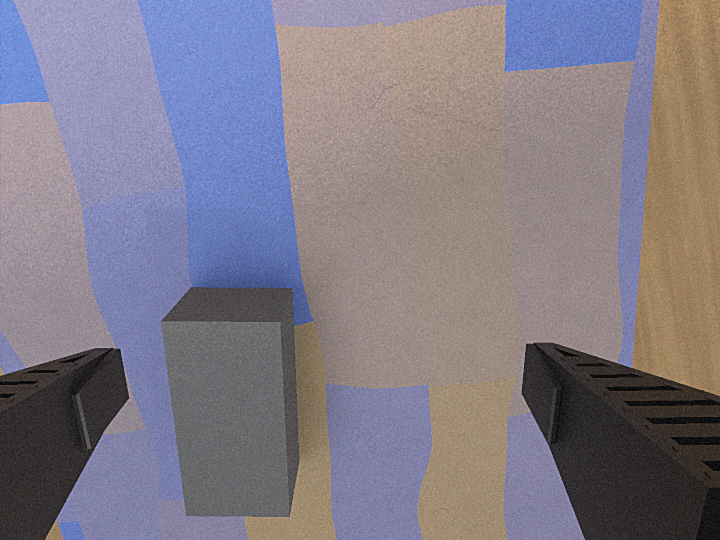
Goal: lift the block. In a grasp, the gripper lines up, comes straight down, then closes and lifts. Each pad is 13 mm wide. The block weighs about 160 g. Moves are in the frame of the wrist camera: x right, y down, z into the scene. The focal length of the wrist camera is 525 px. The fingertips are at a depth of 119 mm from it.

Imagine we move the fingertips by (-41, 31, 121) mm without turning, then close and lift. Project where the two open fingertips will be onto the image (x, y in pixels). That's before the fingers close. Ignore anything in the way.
(153, 388) and (349, 385)

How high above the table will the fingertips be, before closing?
21 mm

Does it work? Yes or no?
Yes

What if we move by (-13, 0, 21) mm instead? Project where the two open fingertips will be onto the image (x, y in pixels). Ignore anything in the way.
(113, 357) and (450, 353)

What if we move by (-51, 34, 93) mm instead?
(101, 411) and (324, 408)

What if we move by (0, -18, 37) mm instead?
(180, 287) and (484, 283)

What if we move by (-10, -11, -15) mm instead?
(41, 330) and (497, 324)

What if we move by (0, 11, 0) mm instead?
(125, 423) and (523, 418)

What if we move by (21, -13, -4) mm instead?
(212, 319) and (625, 314)

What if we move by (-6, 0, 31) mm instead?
(153, 351) and (467, 347)
